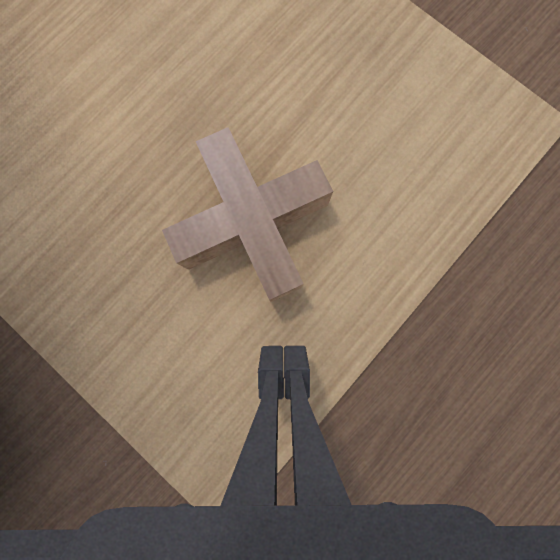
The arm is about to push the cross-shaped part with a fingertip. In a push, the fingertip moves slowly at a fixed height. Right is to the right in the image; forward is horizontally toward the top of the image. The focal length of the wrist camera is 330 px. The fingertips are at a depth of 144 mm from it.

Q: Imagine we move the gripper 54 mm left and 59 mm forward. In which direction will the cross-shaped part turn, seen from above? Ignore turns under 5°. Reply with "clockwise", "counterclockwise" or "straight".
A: clockwise

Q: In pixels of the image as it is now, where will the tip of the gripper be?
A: (166, 228)

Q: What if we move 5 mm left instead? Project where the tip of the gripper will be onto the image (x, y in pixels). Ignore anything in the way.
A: (272, 359)

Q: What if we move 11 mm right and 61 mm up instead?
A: (328, 386)

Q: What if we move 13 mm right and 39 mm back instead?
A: (314, 453)

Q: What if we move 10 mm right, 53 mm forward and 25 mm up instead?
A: (309, 223)

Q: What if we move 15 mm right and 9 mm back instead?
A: (319, 381)
